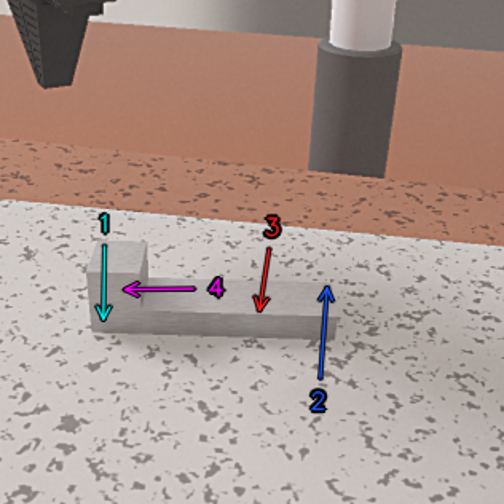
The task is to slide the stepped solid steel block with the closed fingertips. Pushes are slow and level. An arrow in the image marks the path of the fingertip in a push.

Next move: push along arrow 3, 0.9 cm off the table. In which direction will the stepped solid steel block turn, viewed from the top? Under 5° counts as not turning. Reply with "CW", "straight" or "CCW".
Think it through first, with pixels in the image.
The push goes from (269, 248) to (259, 310).
In the image, it goes mostly down.
The center of mass is at (192, 299).
The push's line passes right of the center of mass.
Pushing down, right of the center of mass, turns it clockwise.
Answer: CW
